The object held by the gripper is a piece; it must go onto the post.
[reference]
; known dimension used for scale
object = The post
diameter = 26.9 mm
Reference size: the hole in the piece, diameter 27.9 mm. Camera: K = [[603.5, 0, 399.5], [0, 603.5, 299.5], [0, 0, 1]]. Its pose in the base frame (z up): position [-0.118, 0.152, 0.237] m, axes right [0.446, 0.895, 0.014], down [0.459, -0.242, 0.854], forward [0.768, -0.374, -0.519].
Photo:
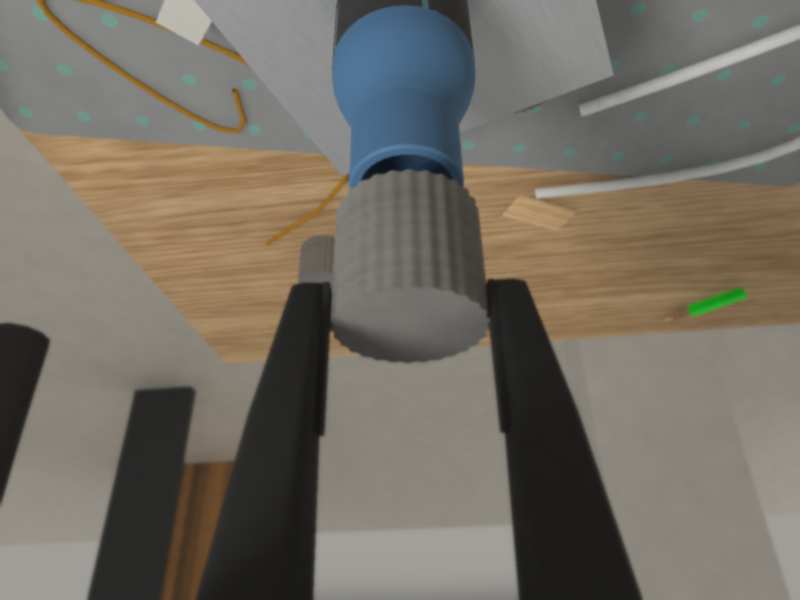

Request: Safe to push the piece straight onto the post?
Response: Yes. It's lined up and straight, so slide it straight on.
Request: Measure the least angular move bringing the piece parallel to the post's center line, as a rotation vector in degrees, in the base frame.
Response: [0, 0, 0]
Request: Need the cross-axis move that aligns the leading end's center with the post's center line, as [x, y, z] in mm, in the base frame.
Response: [0.0, 0.0, 0.0]
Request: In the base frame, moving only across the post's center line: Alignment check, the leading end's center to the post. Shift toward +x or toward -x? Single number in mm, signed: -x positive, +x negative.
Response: 0
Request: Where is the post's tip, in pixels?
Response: (406, 188)
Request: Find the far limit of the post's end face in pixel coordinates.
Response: (407, 223)
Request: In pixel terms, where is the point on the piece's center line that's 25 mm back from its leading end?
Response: (409, 315)
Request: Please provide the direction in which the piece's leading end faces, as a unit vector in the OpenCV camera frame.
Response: [-0.01, -0.85, 0.52]
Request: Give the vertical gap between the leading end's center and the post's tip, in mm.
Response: 9 mm
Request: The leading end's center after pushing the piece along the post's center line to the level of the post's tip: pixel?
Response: (406, 188)
